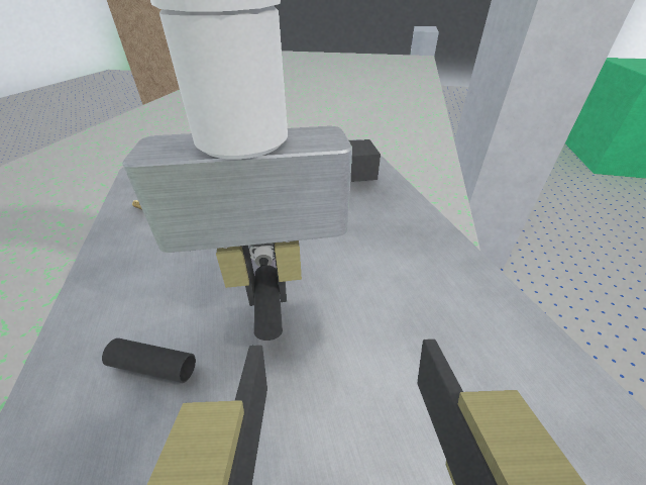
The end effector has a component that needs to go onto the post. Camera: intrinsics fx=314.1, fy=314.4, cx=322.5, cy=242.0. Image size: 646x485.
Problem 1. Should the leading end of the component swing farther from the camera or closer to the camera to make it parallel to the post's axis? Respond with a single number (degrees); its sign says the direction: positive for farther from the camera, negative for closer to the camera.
-2
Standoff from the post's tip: 8 mm
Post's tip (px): (263, 266)
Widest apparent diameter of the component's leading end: 23 px
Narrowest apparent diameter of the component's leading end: 17 px
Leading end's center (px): (266, 273)
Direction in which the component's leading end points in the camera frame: [-0.16, -0.60, 0.79]
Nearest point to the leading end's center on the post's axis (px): (263, 273)
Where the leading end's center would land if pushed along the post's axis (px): (266, 266)
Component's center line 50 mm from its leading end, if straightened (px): (267, 331)
